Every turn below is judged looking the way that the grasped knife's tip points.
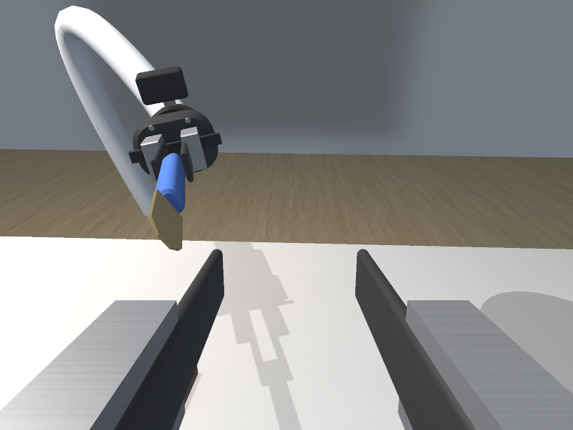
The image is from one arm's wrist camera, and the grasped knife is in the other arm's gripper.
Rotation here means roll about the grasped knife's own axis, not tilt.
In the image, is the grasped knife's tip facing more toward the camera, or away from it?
Toward

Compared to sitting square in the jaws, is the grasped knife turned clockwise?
Yes

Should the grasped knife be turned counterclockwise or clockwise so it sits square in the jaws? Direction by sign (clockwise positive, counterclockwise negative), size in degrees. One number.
-21.7
